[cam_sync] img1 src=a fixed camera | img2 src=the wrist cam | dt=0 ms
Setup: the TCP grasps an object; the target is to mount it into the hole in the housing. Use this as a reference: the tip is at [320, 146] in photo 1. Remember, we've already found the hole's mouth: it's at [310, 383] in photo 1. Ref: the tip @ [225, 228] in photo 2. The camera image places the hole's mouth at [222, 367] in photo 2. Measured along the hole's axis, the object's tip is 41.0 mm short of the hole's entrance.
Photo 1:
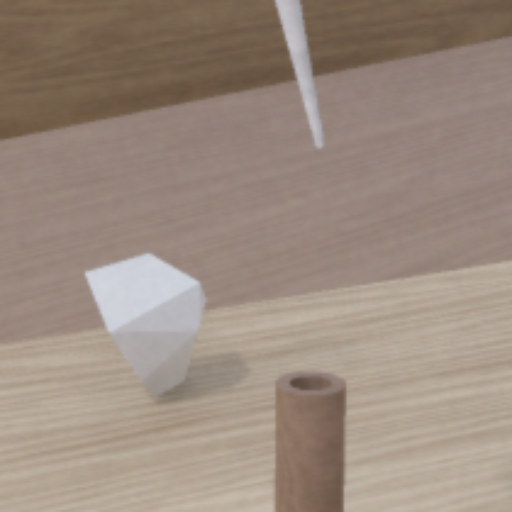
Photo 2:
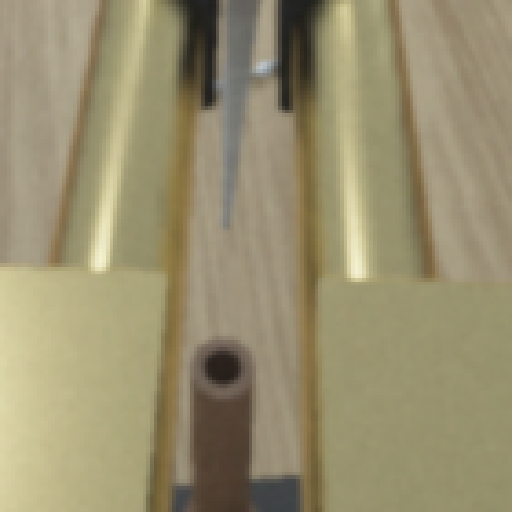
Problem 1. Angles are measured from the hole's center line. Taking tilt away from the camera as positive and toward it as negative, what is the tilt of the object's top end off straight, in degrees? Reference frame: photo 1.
-3°

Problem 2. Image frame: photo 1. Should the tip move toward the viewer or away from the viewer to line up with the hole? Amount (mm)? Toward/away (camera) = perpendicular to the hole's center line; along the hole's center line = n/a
0.6 mm toward

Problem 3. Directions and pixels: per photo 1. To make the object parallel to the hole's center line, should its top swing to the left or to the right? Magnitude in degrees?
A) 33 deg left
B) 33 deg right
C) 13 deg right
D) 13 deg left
C
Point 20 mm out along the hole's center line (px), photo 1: [311, 270]
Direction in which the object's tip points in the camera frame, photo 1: [0.23, 0.92, 0.32]
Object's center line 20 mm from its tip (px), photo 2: [233, 124]
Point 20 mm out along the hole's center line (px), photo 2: [224, 300]
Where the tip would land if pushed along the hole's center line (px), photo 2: [223, 374]
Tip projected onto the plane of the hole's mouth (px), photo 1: [317, 382]

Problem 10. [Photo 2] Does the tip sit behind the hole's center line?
No

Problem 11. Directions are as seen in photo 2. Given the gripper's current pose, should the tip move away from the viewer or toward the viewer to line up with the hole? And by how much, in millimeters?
1.3 mm away
